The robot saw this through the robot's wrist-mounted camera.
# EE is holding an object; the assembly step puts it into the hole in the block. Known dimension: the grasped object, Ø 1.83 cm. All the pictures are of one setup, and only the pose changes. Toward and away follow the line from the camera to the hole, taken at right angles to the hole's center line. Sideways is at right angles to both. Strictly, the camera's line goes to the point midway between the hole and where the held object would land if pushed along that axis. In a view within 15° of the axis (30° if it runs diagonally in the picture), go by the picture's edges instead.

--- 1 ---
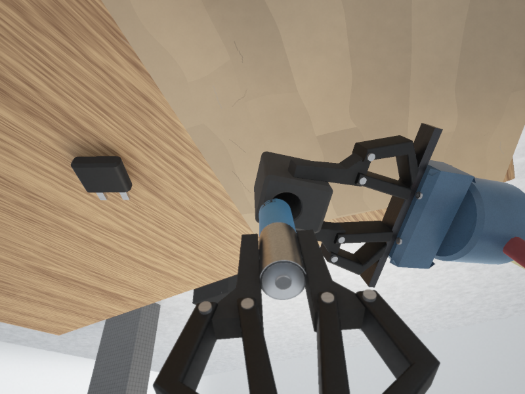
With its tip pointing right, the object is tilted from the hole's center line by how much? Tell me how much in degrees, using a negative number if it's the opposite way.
+1

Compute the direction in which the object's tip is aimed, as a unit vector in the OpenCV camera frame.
[-0.01, -0.35, 0.93]

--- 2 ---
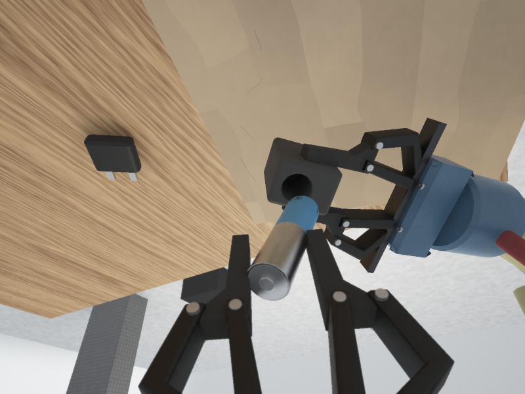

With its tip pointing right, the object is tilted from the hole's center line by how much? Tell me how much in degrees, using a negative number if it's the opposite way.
+20

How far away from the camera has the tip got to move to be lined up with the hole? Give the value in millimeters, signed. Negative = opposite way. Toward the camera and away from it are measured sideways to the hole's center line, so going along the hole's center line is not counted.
-4

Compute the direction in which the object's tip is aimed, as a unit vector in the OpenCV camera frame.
[0.32, -0.40, 0.86]

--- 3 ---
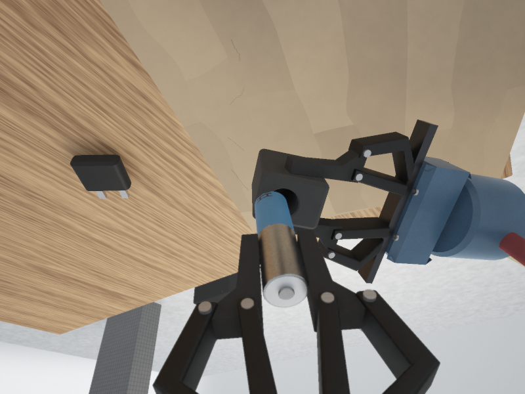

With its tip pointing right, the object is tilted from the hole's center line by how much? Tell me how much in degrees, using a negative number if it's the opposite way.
-1

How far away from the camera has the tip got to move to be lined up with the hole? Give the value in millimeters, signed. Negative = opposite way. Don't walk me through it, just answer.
+4

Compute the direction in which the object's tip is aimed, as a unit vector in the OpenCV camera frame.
[-0.07, -0.50, 0.86]

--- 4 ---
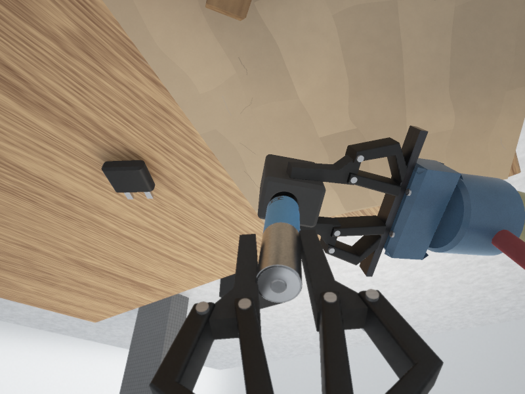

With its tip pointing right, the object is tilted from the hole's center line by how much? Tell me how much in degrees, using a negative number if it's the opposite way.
+3

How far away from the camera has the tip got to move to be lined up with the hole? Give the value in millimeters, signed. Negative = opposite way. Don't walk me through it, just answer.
+11

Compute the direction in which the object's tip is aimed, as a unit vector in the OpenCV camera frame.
[0.08, -0.41, 0.91]

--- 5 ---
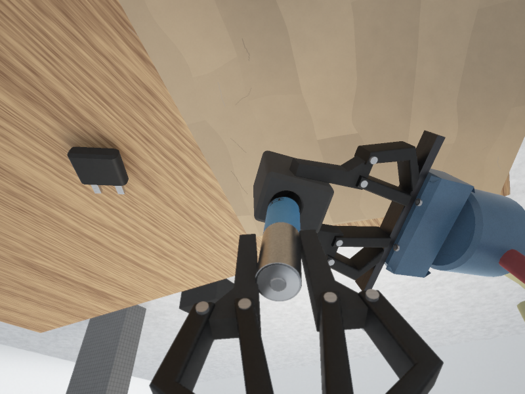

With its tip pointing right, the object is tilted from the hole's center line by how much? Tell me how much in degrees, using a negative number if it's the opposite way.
+7

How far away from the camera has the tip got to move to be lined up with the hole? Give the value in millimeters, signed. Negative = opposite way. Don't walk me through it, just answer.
-1

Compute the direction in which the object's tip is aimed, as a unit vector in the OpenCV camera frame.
[0.09, -0.39, 0.92]
